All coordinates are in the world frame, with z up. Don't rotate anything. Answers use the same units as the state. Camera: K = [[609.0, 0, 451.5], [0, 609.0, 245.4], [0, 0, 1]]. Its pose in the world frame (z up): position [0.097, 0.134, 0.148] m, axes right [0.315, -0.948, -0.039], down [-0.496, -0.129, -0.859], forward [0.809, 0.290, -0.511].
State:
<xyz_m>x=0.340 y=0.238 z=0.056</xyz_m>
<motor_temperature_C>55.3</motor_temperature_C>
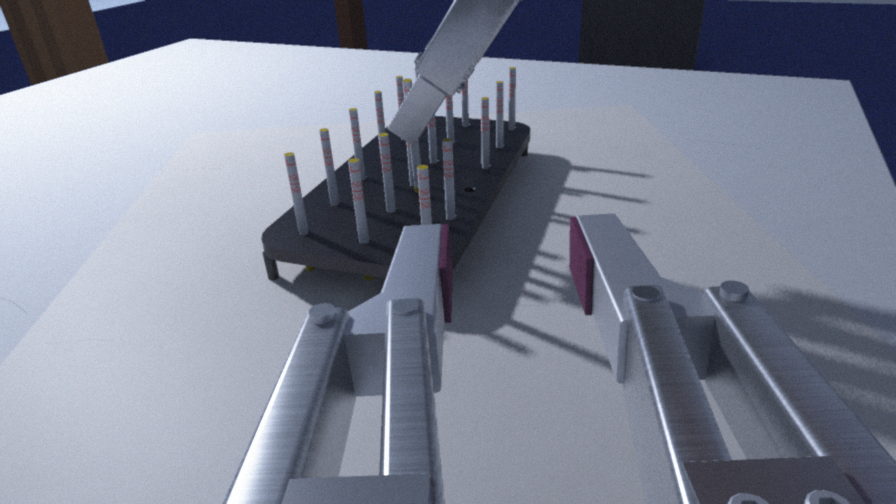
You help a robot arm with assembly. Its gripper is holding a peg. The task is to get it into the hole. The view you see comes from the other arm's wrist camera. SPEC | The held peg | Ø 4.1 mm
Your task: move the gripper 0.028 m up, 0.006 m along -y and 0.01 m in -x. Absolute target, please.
x=0.330 y=0.232 z=0.084
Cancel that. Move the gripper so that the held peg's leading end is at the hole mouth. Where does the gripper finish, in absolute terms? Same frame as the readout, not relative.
x=0.350 y=0.216 z=0.055
